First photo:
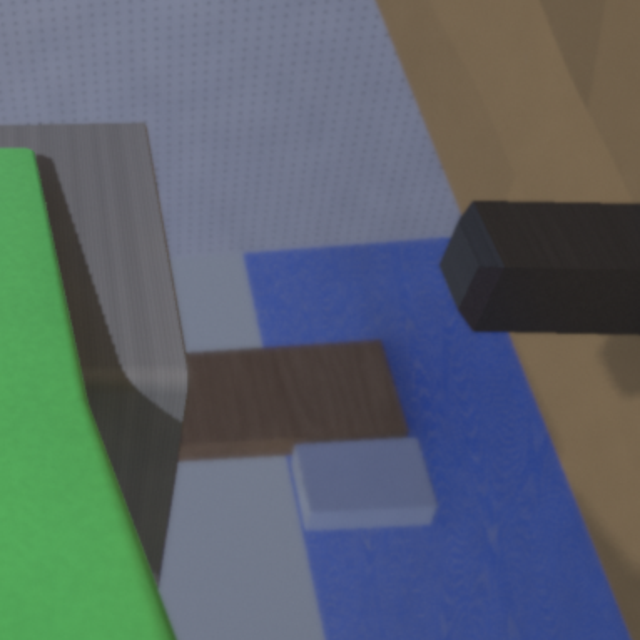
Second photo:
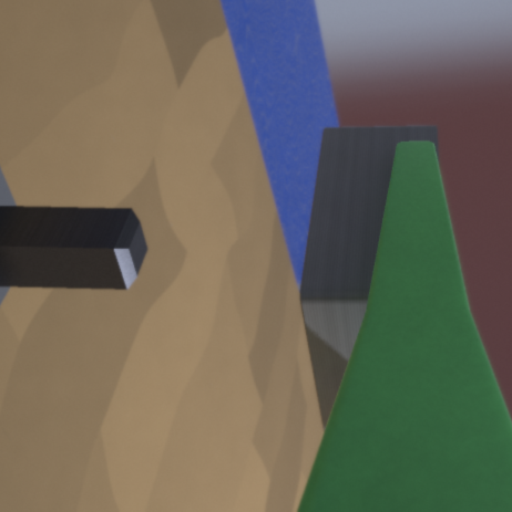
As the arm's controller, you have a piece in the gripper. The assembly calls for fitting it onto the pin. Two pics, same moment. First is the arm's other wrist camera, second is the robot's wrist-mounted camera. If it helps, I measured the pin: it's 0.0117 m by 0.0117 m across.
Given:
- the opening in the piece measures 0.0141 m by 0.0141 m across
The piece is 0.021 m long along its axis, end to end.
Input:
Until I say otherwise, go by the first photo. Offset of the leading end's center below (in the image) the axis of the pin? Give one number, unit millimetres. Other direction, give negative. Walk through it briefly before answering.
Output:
Leading end at (150, 358), pin at (457, 265)
Gap along the axis ≈ 39.2 mm
Pushed straight on, it lands at (476, 364)
Its miss has a component of 98.8 px toward the bottom of the picture
Scale that way ≈ 8.14 px/mm
Offset = 98.8 / 8.14 = 12.1 mm
Answer: 12.1
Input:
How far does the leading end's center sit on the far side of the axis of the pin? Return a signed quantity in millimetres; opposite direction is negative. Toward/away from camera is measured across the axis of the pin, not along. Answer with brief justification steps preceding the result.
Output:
The first photo: leading end at (150, 358), pin at (457, 265)
The second photo: leading end at (324, 281), pin at (138, 248)
Let g be the gap along the axis, d the offset away from the first photo's camera, and s the offset downward in the first photo
s ≈ 12.1 mm
In the first photo it looks 33.9 mm out along the axis: 0.92 g + 0.4 d - 0.02 s = 33.9
In the second photo it looks 5.3 mm across the axis (down is positive): -1.0 d + 0.06 s = 5.3
Solving: g = 39.1 mm, d = -4.6 mm
Answer: -4.6
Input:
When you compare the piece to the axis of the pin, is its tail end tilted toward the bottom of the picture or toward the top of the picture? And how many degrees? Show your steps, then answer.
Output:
Leading end at (150, 358)
10 mm back along its center line: (68, 358)
If it were straight, that would be at (68, 356)
The difference has a component of 2.4 px toward the bottom of the picture
At about 8.27 px/mm, that's 2.4 / 8.27 = 0.3 mm
Its tail end leans asin(0.3 / 10) = 2° that way, so its leading end points toward the top of the picture
Answer: Down, 2°
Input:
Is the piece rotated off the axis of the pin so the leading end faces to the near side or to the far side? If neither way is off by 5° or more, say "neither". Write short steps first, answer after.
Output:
If it were straight, the piece would be seen about 81° from end-on
It's seen about 83° from end-on
Its tail end leans 83 - 81 = 2° to the far side, so its leading end points to the near side
Answer: neither
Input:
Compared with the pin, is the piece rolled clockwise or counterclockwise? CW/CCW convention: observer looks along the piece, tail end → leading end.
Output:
Counterclockwise
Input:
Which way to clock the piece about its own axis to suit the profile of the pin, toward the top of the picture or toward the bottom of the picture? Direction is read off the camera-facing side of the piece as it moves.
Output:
Down
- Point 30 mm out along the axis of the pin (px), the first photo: (218, 261)
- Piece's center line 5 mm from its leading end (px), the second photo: (351, 281)
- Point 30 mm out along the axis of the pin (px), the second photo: (285, 252)
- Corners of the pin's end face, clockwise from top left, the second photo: (140, 221), (148, 248), (137, 276), (128, 248)
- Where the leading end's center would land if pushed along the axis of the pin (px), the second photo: (114, 276)
